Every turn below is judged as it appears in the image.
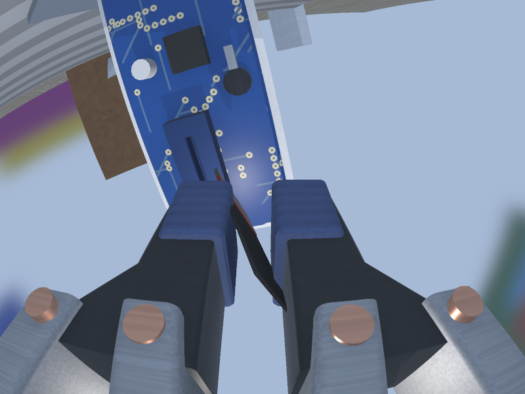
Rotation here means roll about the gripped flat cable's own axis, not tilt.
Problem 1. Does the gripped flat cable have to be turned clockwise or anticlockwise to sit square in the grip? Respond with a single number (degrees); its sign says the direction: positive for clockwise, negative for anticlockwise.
26
